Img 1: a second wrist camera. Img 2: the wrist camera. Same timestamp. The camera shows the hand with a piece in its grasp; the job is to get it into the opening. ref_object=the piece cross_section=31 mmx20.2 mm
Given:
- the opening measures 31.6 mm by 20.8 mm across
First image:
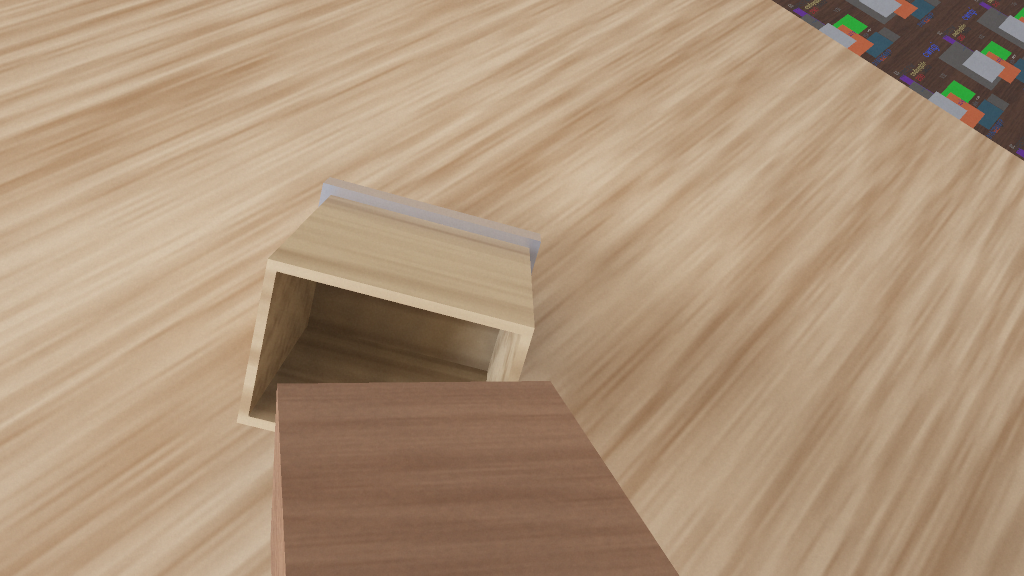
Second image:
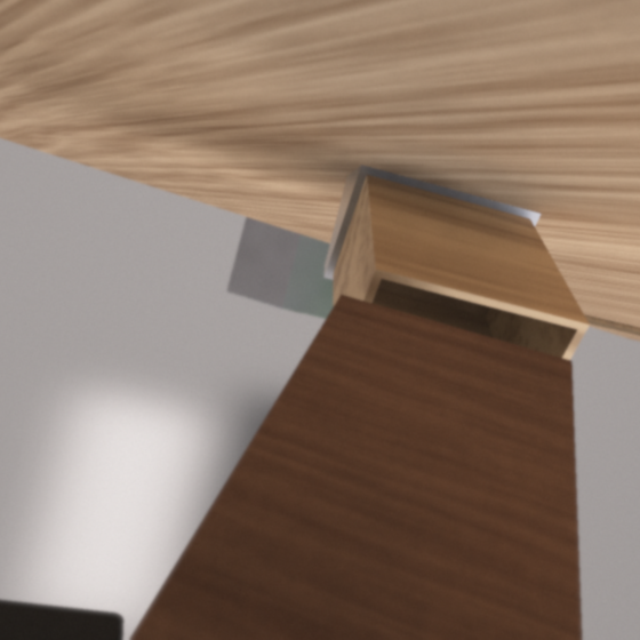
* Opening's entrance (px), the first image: (382, 376)
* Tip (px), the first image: (411, 457)
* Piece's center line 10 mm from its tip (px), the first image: (427, 510)
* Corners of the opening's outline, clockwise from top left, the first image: (276, 271), (521, 334), (480, 472), (248, 416)
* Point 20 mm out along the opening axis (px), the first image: (354, 455)
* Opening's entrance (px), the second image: (456, 357)
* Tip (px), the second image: (436, 385)
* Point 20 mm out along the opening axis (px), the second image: (478, 450)
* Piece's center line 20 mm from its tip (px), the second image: (409, 484)
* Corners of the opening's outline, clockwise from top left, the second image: (381, 278), (577, 329), (523, 428), (341, 383)
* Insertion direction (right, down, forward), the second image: [0.04, -0.45, 0.89]
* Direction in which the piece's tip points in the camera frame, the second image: [0.32, -0.36, 0.88]
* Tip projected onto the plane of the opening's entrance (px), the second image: (426, 332)
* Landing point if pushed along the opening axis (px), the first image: (422, 408)
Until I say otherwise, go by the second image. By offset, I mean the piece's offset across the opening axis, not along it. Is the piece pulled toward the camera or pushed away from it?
pulled
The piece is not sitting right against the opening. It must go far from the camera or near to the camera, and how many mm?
Far from the camera, by 6 mm.
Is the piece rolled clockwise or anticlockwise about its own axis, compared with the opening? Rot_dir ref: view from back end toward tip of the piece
Anticlockwise
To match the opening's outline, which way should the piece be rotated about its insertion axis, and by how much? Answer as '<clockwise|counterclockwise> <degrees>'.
clockwise 8
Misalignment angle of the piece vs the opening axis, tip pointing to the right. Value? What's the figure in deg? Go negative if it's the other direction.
14
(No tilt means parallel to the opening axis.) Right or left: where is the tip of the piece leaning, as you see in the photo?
right
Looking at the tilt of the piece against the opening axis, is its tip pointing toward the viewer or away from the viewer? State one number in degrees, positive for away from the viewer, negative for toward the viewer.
8
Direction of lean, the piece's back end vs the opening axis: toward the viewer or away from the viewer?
Toward
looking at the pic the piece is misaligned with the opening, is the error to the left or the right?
to the left
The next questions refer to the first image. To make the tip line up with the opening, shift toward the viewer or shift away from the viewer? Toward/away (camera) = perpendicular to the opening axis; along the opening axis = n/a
Toward
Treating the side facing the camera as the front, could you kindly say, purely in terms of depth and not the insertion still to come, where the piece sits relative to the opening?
Behind it
